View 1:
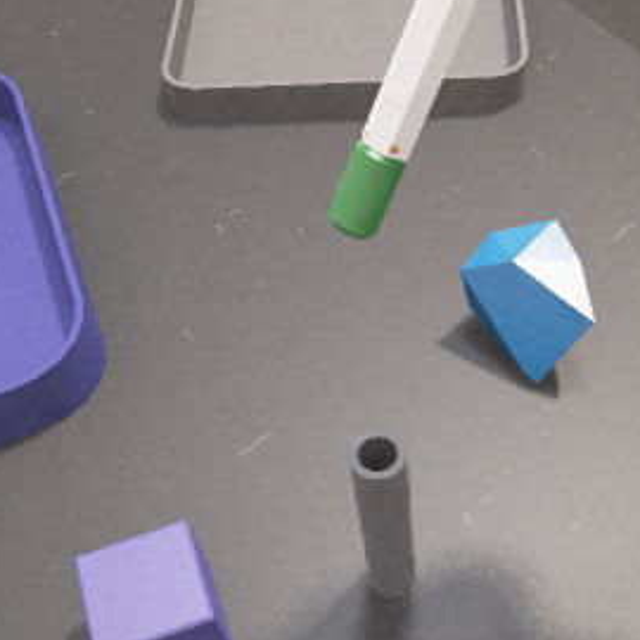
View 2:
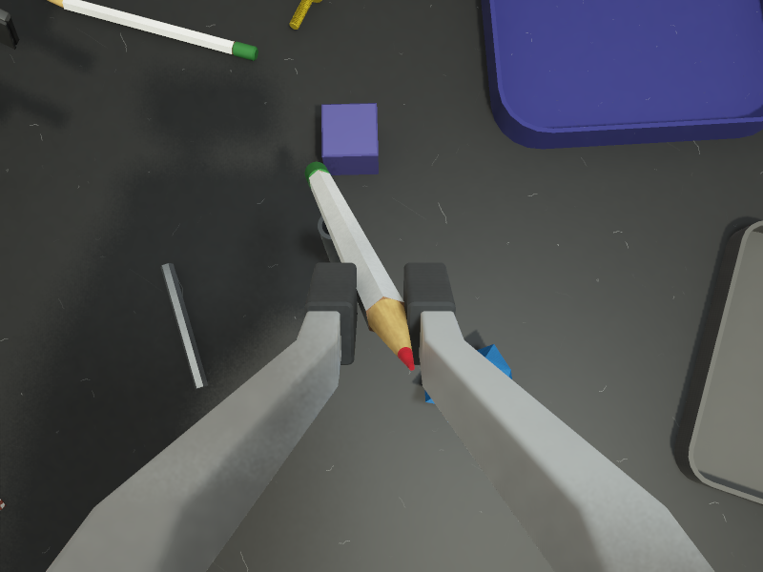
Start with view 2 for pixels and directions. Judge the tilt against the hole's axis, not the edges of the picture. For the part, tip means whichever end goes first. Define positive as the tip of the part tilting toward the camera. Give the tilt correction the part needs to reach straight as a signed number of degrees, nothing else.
35
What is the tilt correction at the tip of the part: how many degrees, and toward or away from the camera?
35° toward the camera
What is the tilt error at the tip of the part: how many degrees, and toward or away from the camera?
35° away from the camera
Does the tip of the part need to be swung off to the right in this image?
Yes.
